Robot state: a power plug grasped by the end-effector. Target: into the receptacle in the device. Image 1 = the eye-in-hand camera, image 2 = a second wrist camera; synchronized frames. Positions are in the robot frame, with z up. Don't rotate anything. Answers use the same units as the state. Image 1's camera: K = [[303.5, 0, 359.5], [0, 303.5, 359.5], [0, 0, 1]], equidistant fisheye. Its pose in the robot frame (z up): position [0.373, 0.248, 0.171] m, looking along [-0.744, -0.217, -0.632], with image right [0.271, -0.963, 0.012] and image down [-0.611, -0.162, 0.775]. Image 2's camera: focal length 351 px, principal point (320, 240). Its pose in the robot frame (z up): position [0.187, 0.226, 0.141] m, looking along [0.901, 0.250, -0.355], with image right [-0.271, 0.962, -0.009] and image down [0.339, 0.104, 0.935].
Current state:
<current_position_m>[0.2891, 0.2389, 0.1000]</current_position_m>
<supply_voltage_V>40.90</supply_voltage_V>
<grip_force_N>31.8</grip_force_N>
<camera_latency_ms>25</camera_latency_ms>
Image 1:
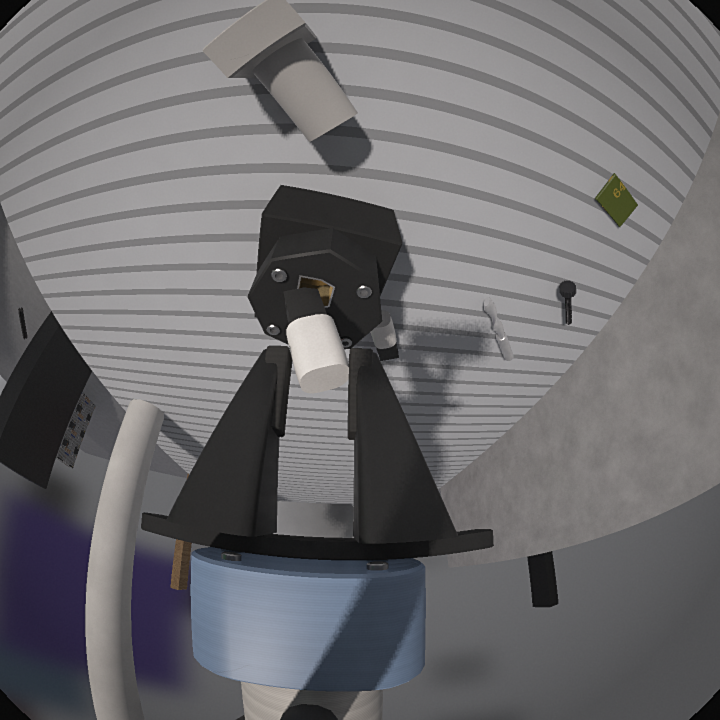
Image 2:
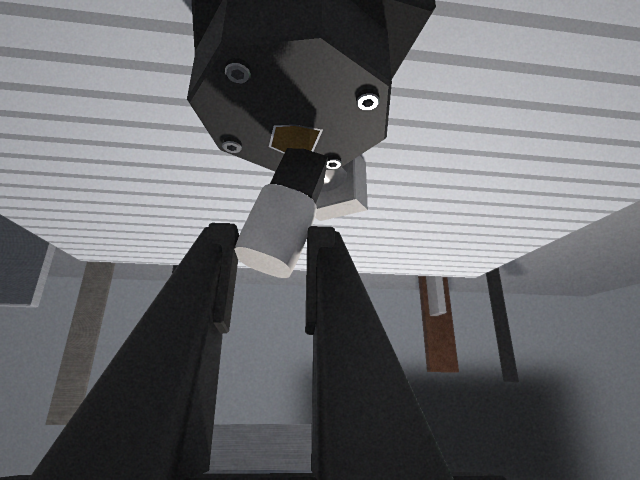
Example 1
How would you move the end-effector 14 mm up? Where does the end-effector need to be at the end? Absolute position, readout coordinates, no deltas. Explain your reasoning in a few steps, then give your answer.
Now at [0.2891, 0.2389, 0.1000]
Move by [0.0000, 0.0000, 0.0140]
x: 0.2891 + 0.0000 = 0.2891
y: 0.2389 + 0.0000 = 0.2389
z: 0.1000 + 0.0140 = 0.1140
Answer: [0.2891, 0.2389, 0.1140]
